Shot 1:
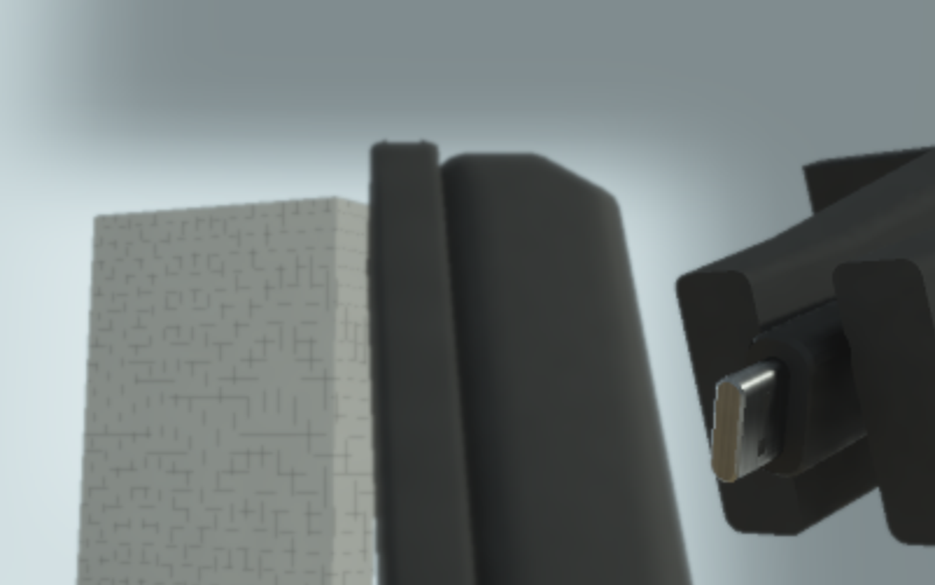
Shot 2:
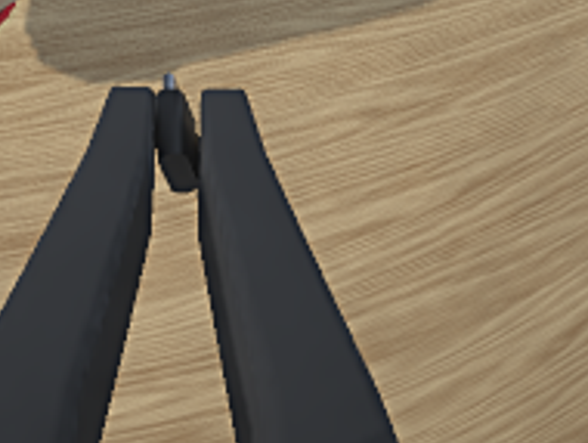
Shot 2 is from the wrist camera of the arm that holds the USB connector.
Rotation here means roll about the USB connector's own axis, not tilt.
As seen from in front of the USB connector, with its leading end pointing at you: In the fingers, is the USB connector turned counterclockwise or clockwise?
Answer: clockwise

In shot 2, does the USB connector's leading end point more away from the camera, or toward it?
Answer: away

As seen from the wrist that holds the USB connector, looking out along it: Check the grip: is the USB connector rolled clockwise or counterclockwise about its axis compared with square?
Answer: counterclockwise
